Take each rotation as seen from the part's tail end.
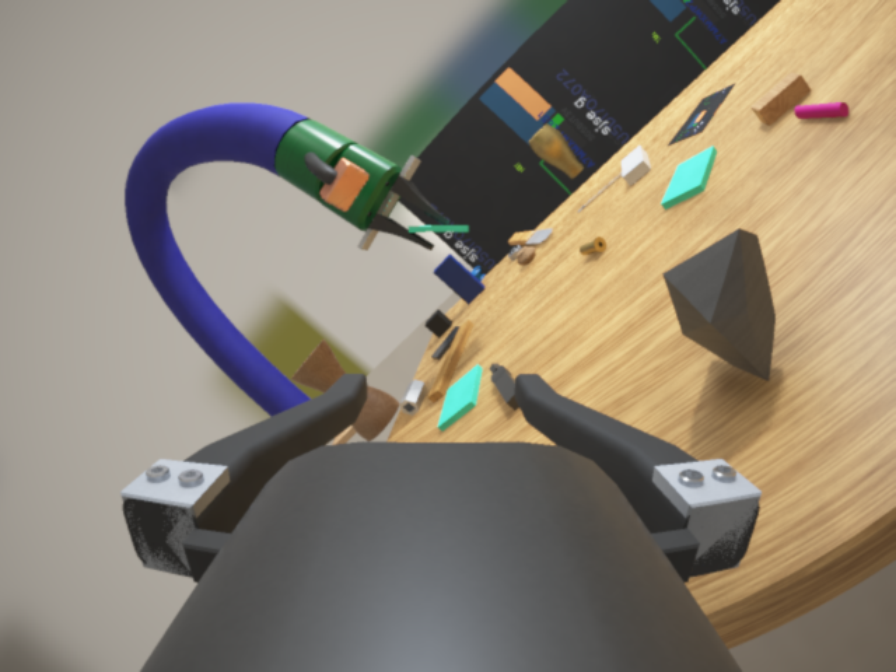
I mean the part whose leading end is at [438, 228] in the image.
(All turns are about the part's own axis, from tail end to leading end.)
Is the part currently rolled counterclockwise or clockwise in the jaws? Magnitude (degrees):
Clockwise, 32.0°
